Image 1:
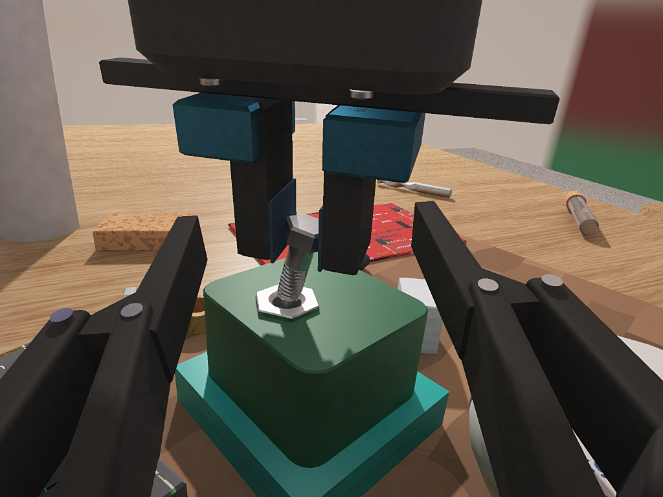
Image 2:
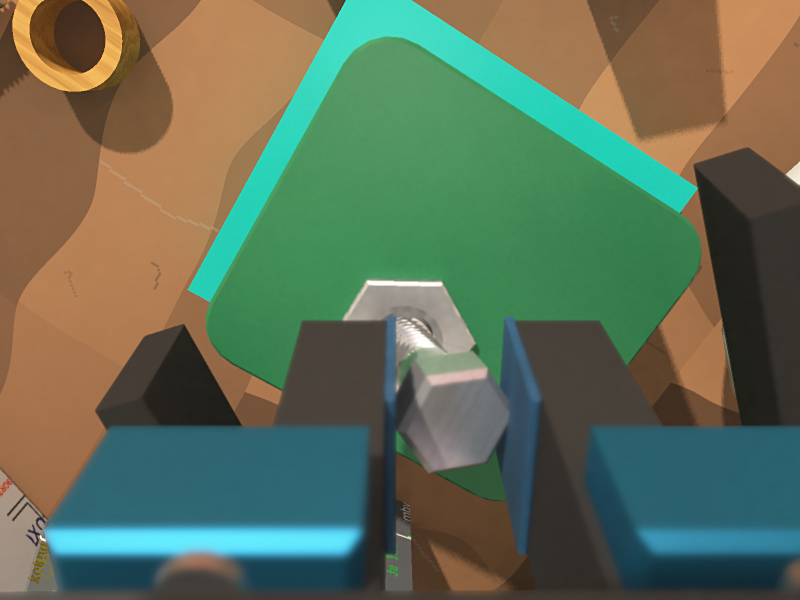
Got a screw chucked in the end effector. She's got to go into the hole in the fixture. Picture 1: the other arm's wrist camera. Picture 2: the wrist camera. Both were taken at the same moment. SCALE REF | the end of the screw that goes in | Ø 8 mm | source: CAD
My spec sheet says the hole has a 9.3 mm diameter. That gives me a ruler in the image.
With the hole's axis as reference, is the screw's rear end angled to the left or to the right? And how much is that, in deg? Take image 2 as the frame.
14° right
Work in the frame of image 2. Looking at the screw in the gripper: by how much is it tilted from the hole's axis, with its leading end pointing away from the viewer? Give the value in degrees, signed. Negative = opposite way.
-1
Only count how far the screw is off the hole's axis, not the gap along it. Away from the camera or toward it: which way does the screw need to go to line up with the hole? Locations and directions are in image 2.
away
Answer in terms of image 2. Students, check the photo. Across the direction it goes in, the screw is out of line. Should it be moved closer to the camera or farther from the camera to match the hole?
Farther
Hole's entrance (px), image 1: (287, 298)
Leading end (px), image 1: (288, 294)
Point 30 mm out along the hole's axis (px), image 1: (289, 209)
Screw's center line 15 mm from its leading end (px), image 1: (299, 255)
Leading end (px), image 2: (403, 340)
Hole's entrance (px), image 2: (403, 343)
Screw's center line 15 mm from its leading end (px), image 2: (432, 383)
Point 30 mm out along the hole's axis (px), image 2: (406, 444)
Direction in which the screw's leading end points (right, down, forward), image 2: [-0.24, -0.30, 0.92]
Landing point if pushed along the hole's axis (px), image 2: (403, 338)
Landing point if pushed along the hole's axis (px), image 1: (287, 297)
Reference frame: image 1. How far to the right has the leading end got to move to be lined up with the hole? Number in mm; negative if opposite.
-0.3
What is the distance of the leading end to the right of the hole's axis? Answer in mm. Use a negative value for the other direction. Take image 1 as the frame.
0.3
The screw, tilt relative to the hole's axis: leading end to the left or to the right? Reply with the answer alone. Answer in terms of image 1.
Left
